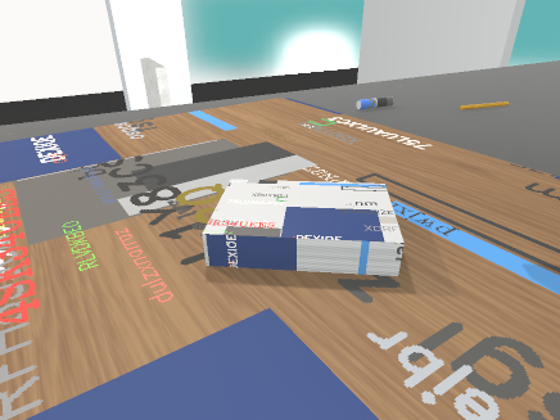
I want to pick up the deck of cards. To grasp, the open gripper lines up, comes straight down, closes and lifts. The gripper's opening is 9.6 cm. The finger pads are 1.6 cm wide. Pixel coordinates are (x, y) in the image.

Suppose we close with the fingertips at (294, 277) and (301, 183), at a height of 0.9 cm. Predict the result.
It's held firmly, and lifts cleanly.
